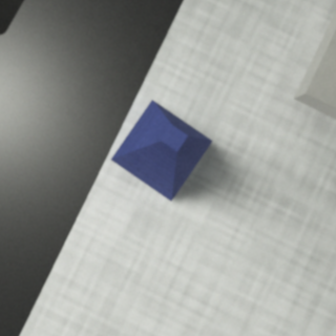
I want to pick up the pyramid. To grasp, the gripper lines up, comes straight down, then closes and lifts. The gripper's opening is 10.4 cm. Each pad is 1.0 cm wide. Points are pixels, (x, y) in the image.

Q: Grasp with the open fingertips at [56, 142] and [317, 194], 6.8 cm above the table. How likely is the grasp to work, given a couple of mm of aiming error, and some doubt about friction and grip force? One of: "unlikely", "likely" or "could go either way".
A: could go either way
